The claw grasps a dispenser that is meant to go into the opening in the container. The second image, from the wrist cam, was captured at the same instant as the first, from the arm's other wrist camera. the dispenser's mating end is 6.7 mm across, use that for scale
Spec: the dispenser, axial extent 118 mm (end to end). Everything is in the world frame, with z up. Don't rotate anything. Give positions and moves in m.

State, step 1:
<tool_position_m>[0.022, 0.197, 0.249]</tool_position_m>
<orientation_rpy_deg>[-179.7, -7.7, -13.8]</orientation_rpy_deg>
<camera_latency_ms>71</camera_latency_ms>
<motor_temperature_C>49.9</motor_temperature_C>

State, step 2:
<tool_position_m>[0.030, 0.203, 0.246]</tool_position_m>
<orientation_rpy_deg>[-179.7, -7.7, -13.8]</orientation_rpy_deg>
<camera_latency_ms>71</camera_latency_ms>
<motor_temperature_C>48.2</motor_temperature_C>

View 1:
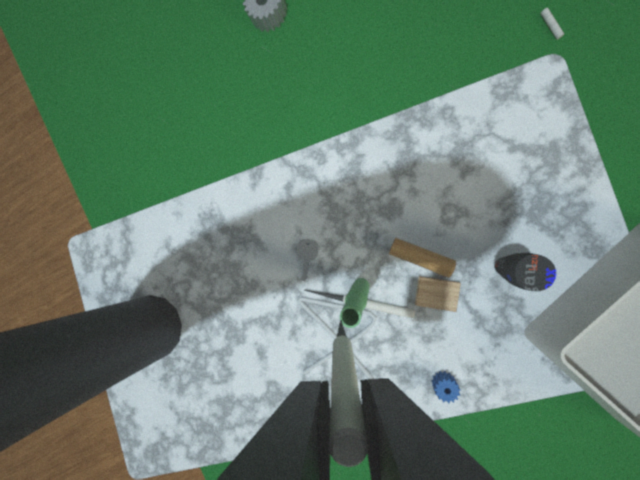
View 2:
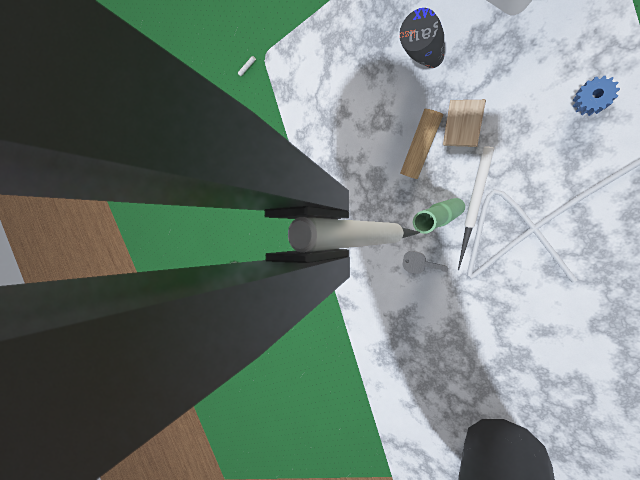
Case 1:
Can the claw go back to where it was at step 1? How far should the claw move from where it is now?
[-0.008, -0.006, 0.003]
